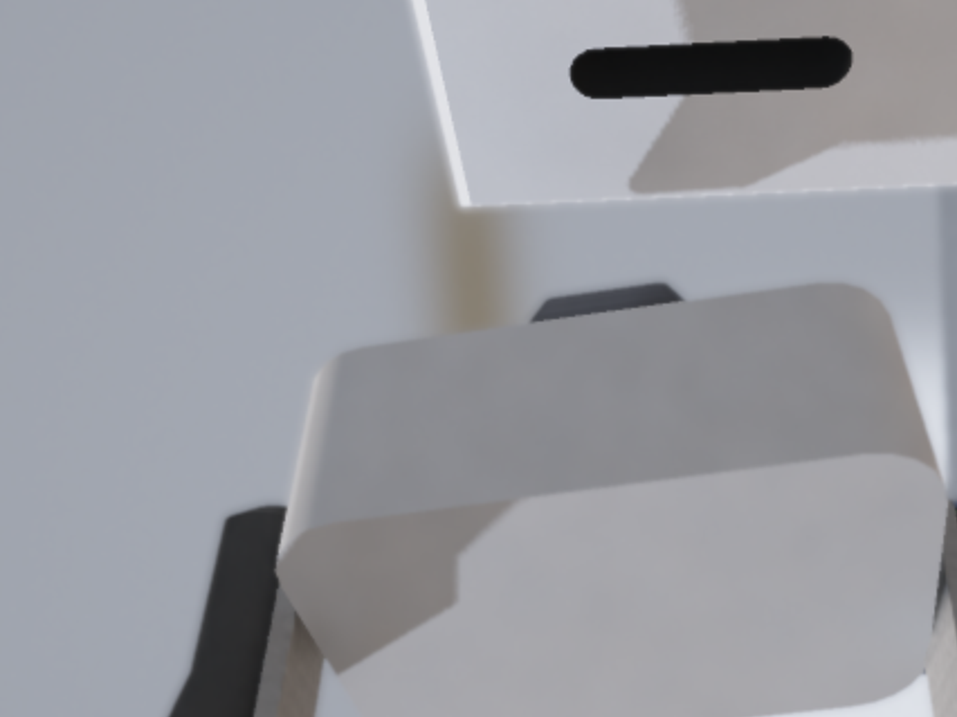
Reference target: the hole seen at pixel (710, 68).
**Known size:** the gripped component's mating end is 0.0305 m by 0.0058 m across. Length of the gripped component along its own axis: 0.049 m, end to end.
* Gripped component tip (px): (606, 299)
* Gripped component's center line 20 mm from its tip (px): (613, 411)
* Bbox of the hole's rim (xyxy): [569, 34, 853, 100]
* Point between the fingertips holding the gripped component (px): (624, 526)
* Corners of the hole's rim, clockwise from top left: (569, 49), (853, 34), (846, 87), (574, 100)
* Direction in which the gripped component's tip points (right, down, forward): [-0.05, -0.76, 0.65]
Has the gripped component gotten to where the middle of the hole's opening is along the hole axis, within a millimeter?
No
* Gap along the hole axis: 12 mm
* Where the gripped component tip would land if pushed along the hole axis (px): (607, 233)
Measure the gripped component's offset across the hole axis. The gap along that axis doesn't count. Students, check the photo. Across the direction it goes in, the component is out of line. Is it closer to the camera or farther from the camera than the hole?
Farther
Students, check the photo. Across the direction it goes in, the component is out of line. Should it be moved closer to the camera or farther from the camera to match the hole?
Closer
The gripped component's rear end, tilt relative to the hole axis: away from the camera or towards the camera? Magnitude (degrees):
8° towards
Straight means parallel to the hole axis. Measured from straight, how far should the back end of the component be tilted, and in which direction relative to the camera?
8°, away from the camera
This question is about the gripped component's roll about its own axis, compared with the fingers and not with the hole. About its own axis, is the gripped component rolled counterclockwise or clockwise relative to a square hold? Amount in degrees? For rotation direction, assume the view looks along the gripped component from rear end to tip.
8° counterclockwise
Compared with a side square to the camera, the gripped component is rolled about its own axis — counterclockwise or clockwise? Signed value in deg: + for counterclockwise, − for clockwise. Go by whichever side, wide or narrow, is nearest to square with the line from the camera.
6
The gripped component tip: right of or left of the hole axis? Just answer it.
Left
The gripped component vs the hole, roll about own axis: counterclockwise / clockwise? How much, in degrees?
4° counterclockwise
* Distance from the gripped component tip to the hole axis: 27 mm
